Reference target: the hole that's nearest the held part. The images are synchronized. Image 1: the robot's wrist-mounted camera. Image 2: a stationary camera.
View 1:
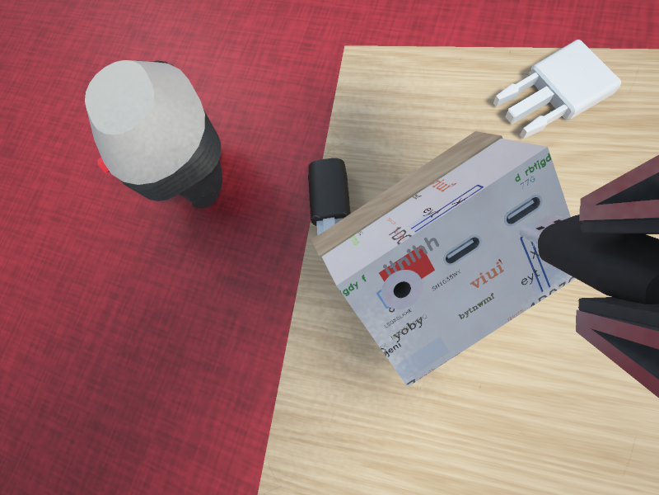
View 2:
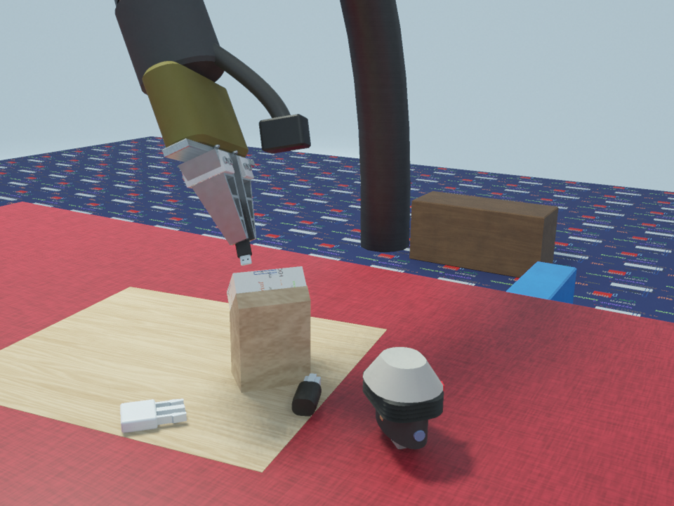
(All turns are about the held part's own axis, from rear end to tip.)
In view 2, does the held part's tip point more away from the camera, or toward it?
Toward

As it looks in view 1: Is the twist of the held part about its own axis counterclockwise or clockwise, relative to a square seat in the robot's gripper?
Counterclockwise

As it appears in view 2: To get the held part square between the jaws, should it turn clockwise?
No

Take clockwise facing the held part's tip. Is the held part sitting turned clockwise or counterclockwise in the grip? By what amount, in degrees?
Clockwise, 22 degrees
